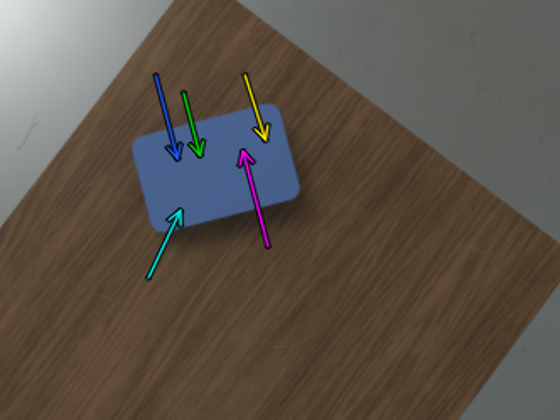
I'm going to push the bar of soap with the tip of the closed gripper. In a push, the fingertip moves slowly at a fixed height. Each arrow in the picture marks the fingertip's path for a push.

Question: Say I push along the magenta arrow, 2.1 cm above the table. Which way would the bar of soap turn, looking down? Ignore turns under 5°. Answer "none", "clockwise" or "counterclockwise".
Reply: counterclockwise

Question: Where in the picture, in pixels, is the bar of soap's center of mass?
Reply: (213, 167)

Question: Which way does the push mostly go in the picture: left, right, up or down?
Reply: up
